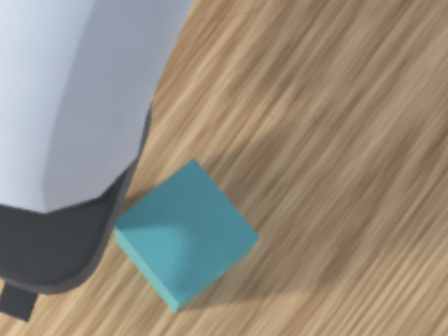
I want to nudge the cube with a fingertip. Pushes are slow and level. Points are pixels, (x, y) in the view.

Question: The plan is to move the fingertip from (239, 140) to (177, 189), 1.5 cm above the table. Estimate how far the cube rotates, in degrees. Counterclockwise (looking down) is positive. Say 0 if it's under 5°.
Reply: 24
